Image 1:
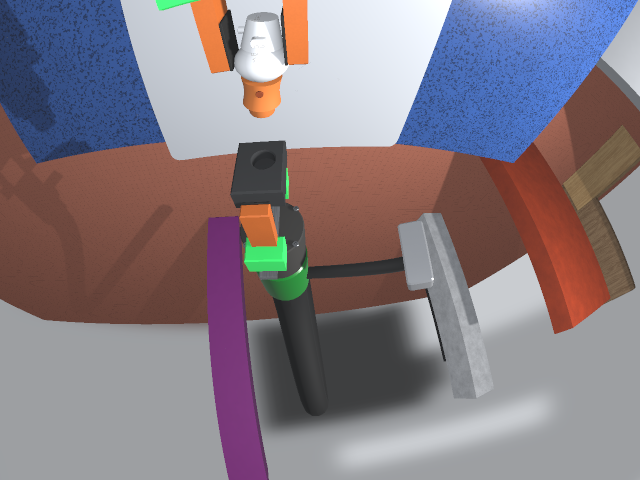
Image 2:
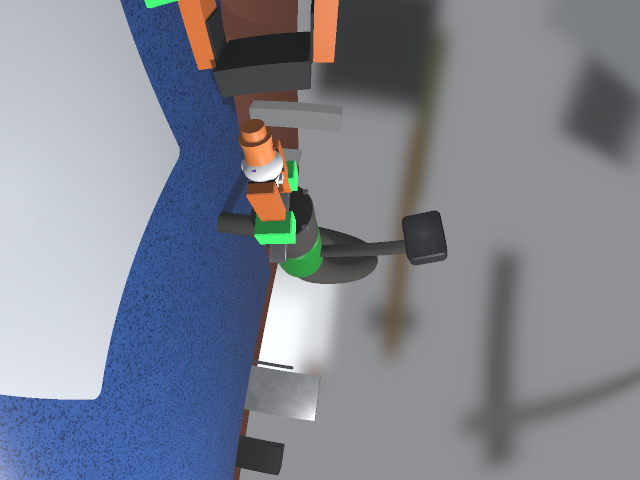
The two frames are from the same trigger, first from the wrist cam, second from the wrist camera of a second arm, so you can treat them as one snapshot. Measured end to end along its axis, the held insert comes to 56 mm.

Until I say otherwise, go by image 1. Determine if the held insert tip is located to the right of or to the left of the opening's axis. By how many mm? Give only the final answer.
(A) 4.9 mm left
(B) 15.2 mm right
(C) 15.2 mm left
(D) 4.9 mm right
D
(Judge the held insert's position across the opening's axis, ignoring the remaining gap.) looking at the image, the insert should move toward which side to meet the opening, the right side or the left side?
the left side
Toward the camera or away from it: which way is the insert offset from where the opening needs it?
Away
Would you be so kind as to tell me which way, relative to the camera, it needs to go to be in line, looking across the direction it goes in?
Toward the camera
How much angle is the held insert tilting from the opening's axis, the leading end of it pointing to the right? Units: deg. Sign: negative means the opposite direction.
-7
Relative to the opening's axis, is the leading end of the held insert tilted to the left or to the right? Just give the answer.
Left
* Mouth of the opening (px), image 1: x=263, y=159
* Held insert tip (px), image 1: x=262, y=110
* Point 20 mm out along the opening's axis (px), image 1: x=258, y=136
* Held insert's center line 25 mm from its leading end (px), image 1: x=261, y=72
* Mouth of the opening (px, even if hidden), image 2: x=260, y=78
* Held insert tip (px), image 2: x=252, y=125
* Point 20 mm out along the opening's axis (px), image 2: x=267, y=108
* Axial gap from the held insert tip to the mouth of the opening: 30.0 mm
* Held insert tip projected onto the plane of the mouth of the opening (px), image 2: x=239, y=84
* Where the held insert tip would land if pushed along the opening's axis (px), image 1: x=268, y=146
